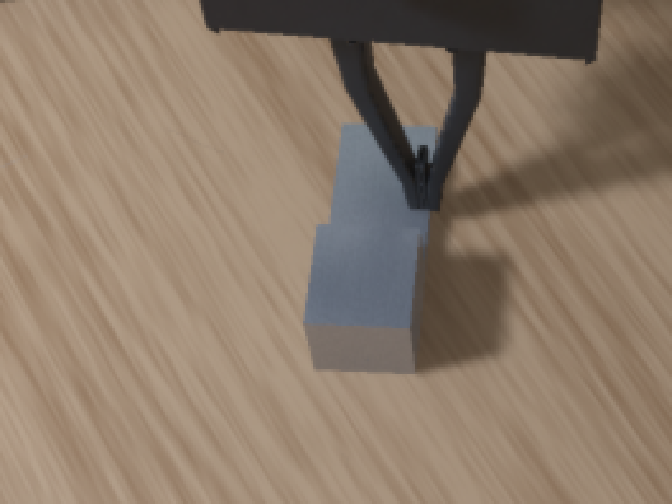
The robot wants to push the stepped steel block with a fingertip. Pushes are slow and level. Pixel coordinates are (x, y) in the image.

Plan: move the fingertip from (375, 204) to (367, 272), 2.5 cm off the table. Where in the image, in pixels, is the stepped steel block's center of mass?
(371, 269)

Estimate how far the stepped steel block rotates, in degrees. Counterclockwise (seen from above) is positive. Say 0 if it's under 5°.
0
